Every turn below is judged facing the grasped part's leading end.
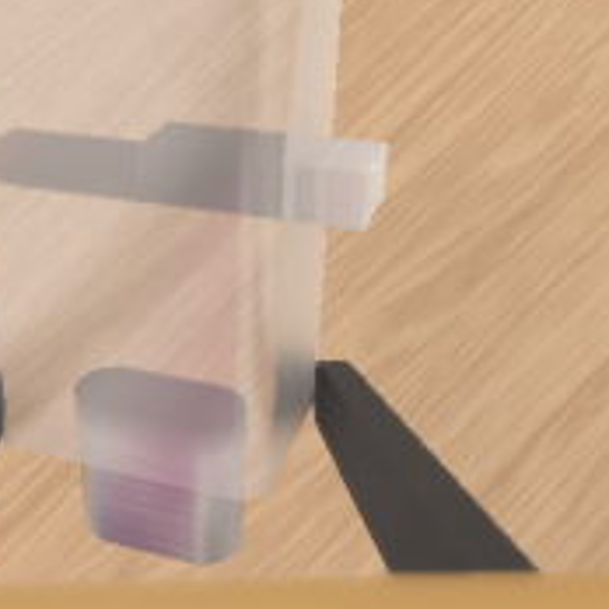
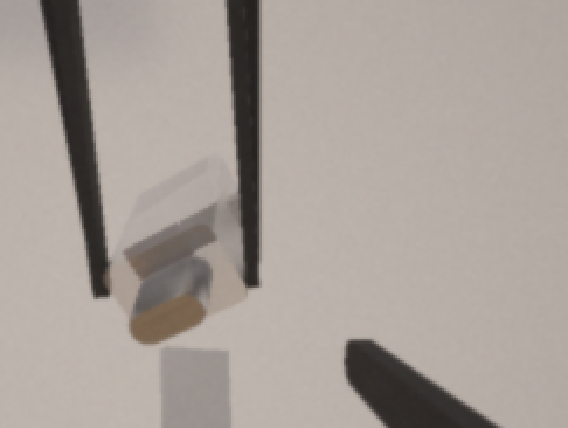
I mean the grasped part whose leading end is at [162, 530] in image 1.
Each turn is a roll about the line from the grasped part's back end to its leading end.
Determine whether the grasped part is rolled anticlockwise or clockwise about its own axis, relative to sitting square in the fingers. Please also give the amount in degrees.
23 deg anticlockwise

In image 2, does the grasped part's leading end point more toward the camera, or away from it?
Toward
